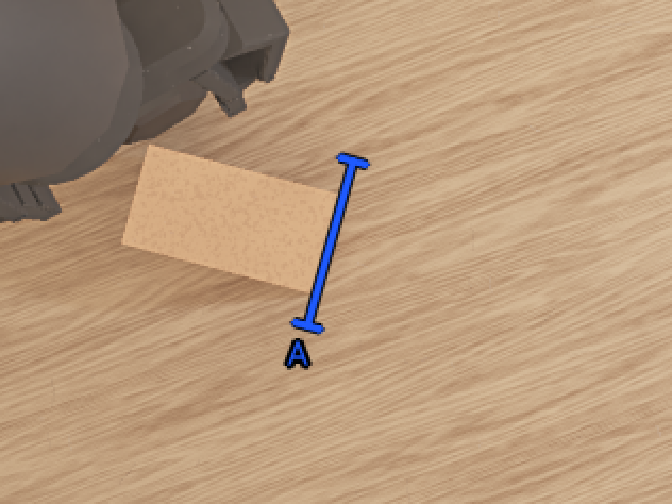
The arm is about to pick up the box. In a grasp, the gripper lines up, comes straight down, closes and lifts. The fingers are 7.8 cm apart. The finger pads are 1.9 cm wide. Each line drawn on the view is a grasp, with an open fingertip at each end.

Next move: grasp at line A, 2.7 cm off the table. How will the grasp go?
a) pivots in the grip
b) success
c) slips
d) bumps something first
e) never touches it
b
